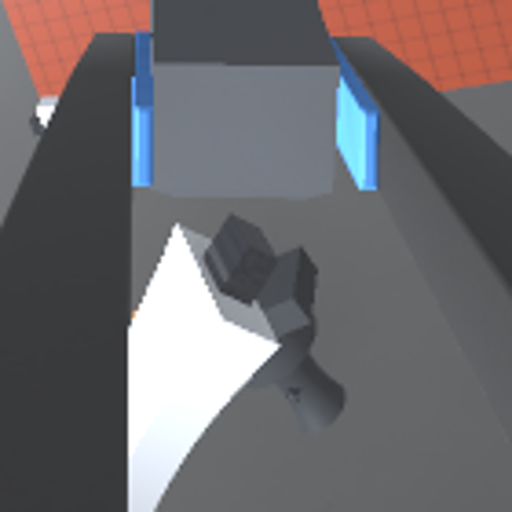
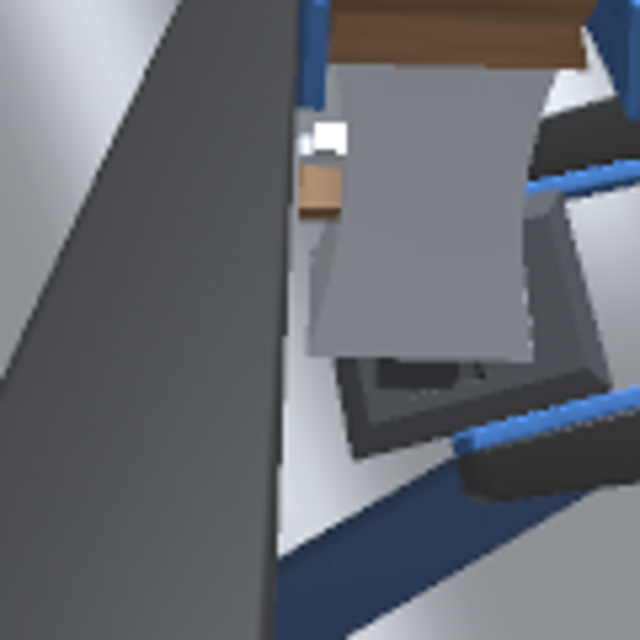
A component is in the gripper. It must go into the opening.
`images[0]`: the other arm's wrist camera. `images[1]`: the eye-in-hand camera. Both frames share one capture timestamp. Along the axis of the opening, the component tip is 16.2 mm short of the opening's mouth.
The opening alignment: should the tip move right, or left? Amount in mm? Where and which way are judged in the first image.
0.5 mm left
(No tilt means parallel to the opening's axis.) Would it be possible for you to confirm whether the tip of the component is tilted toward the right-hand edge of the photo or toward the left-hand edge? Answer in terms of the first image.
It is tilted toward the right-hand edge.
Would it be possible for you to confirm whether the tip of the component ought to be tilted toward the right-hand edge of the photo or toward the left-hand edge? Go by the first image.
It ought to be tilted toward the left-hand edge.
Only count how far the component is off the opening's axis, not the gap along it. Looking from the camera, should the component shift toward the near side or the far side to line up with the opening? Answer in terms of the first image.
Near side
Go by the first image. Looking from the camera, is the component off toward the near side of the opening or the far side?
Far side
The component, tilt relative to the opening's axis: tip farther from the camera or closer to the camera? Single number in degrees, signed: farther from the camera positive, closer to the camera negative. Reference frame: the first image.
+15
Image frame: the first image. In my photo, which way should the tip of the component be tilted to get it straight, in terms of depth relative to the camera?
Toward the camera
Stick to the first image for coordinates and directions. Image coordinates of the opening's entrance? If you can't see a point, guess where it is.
(254, 128)
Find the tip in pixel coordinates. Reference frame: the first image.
(254, 236)
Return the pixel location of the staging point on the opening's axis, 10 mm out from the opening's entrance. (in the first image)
(251, 206)
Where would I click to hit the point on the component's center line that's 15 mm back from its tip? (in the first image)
(187, 341)
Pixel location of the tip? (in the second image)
(414, 365)
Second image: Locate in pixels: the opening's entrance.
(440, 357)
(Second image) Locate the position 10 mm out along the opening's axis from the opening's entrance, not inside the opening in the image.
(444, 349)
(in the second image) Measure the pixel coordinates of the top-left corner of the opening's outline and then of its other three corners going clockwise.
(397, 338), (470, 319), (483, 377), (409, 396)
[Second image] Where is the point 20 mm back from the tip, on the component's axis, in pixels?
(429, 197)
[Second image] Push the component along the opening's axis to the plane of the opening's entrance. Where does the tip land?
(410, 376)
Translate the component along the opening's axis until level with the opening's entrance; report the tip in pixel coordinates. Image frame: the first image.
(260, 113)
